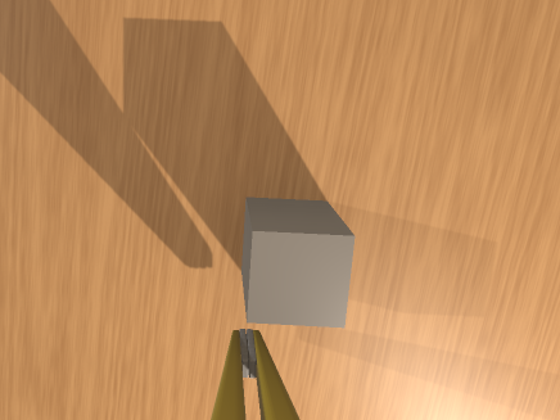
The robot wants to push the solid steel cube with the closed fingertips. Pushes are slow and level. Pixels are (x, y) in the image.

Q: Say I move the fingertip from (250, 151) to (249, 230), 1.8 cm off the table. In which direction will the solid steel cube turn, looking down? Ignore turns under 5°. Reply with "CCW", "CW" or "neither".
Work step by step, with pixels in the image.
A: In the image, it goes mostly down.
The center of mass is at (290, 256). Projected to the push's height, it's at (292, 260).
The push's line passes left of the center of mass.
Pushing down, left of the center of mass, turns it counterclockwise.
Answer: CCW
